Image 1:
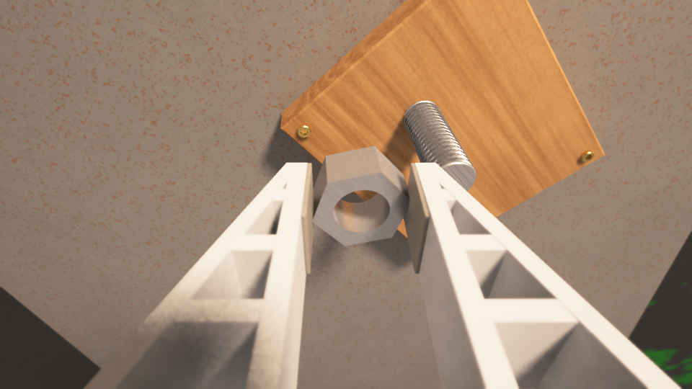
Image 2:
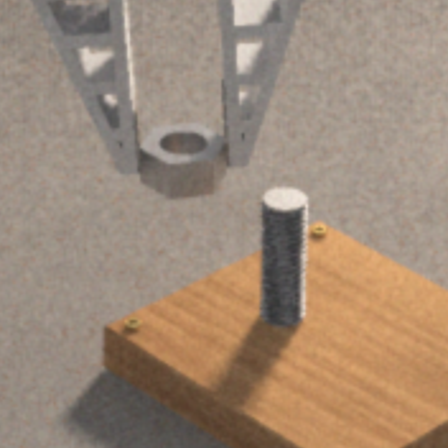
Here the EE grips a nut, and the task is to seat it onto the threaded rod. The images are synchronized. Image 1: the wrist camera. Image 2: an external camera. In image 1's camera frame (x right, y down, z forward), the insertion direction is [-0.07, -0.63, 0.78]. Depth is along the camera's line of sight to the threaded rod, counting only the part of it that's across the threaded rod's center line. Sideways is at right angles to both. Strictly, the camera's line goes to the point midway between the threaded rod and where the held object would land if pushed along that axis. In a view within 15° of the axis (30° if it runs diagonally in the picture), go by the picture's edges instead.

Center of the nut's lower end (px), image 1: [357, 183]
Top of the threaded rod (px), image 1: [453, 181]
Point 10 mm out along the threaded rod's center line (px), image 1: [466, 207]
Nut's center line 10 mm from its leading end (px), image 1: [361, 211]
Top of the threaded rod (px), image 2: [284, 198]
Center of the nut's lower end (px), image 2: [183, 178]
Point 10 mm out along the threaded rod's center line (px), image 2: [285, 163]
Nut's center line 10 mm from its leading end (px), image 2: [183, 143]
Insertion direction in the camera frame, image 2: [-0.04, 0.87, 0.48]
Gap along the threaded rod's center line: 3.9 mm
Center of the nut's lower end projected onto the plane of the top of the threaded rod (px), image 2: [183, 192]
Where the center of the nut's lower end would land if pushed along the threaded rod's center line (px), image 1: [355, 173]
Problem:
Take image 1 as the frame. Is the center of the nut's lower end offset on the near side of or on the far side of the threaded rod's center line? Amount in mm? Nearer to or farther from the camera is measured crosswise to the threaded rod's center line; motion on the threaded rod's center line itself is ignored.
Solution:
Near side, 12.4 mm
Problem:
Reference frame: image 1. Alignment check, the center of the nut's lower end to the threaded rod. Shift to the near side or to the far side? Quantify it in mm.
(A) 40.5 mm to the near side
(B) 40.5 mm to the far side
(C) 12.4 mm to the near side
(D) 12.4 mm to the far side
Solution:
D
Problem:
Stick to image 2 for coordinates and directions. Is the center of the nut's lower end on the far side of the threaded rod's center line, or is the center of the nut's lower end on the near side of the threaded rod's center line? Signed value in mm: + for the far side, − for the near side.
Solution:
2.7
